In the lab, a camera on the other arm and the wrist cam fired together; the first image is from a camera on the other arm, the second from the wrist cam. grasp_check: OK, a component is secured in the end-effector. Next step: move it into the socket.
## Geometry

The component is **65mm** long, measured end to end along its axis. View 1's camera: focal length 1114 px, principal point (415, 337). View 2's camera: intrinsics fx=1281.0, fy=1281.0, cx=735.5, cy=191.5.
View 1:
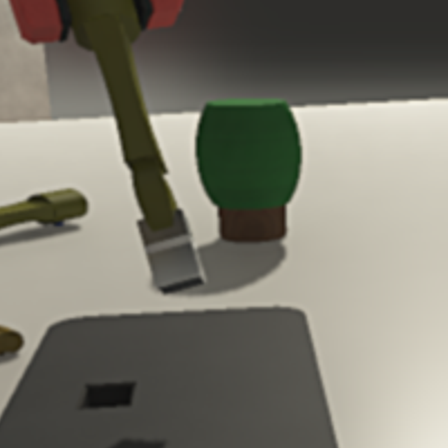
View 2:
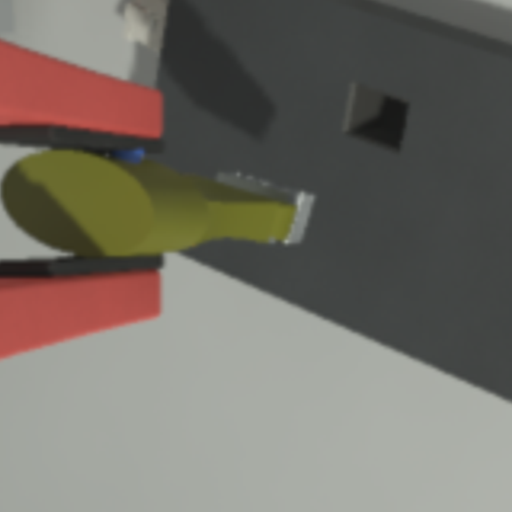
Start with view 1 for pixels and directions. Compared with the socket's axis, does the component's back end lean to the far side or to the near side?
far side
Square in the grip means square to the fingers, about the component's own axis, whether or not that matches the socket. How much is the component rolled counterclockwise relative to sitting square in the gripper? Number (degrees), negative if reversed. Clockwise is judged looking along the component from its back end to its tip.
-18
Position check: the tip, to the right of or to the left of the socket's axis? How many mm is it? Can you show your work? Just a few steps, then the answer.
Tip at (182, 285), socket at (106, 395)
Gap along the axis ≈ 20.6 mm
Pushed straight in, it lands at (190, 391)
Its miss has a component of 83.2 px right
Scale that way ≈ 5.46 px/mm
Offset = 83.2 / 5.46 = 15.2 mm
So: 15.2 mm right
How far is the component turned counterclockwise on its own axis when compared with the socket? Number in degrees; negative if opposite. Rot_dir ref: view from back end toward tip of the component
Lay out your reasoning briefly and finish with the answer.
Across its tip, its midline runs from (161, 291) to (203, 279)
Matched to the socket, that would run from (161, 291) to (203, 279)
So it's rolled about 0°
So: 0
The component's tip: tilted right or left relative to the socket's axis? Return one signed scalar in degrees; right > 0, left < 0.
11
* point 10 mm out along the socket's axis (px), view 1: (101, 344)
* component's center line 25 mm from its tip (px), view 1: (144, 156)
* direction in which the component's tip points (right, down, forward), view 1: [0.29, 0.96, -0.04]
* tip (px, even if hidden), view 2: (274, 208)
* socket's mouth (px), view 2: (375, 117)
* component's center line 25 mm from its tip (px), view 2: (214, 206)
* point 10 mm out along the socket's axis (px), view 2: (337, 119)
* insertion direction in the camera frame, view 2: [0.42, -0.09, 0.90]
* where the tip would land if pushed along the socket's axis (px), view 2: (357, 196)
